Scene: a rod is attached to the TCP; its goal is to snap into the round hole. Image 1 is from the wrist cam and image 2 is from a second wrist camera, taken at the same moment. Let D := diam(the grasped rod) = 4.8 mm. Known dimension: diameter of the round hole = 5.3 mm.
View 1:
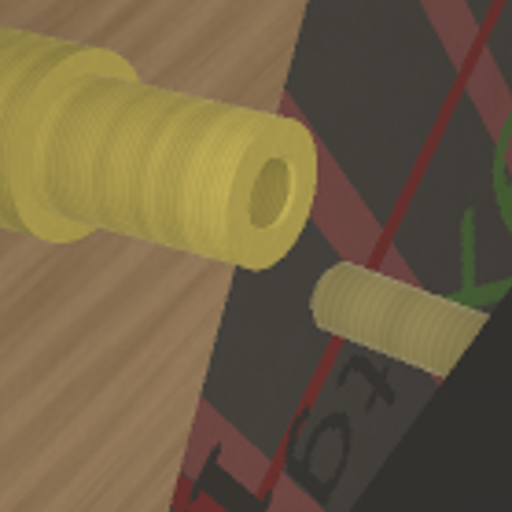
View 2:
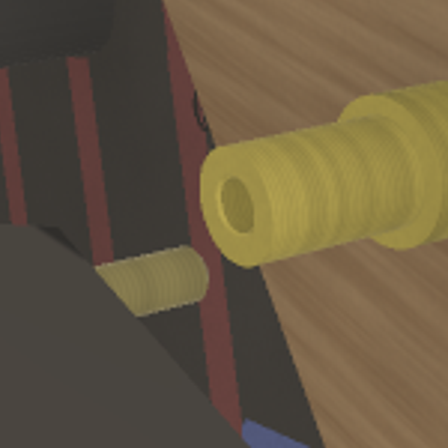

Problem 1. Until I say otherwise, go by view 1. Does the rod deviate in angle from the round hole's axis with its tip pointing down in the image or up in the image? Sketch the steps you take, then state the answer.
Tip at [326, 291]
10 mm back along its center line: [449, 339]
If it were straight, that would be at [453, 326]
The difference has a component of 13.9 px down in the image
At about 15.28 px/mm, that's 13.9 / 15.28 = 0.9 mm
Its back end leans asin(0.9 / 10) = 5° that way, so its tip points up in the image
Answer: Up

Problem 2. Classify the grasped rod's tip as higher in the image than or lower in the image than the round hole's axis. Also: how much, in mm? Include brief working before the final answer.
Tip at [326, 291], round hole at [273, 194]
Gap along the axis ≈ 9.5 mm
Pushed straight in, it lands at [211, 260]
Its miss has a component of 79.5 px down in the image
Scale that way ≈ 13.94 px/mm
Offset = 79.5 / 13.94 = 5.7 mm
Answer: 5.7 mm lower

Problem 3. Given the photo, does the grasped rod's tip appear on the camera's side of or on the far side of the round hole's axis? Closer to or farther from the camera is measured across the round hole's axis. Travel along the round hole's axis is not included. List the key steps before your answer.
View 1: tip at [326, 291], round hole at [273, 194]
View 2: tip at [196, 272], round hole at [234, 206]
Let g be the gap along the axis, d the offset away from view 1's camera, and s the offset downward in view 1
s ≈ 5.7 mm
In view 1 it looks 5.2 mm out along the axis: 0.85 g + 0.52 d - 0.01 s = 5.2
In view 2 it looks 4.7 mm across the axis (down is positive): -0.99 d - 0.11 s = 4.7
Solving: g = 9.5 mm, d = -5.4 mm
Answer: Camera's side
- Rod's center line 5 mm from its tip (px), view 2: [149, 283]
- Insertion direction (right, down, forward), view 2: [0.92, -0.14, 0.37]
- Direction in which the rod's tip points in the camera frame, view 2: [0.89, -0.11, 0.45]
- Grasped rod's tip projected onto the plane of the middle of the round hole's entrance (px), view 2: [286, 249]

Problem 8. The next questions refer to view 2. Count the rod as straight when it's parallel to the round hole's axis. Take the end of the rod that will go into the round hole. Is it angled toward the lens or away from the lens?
Away from the lens

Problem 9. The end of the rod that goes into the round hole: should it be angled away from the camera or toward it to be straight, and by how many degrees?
Toward the camera, 5°
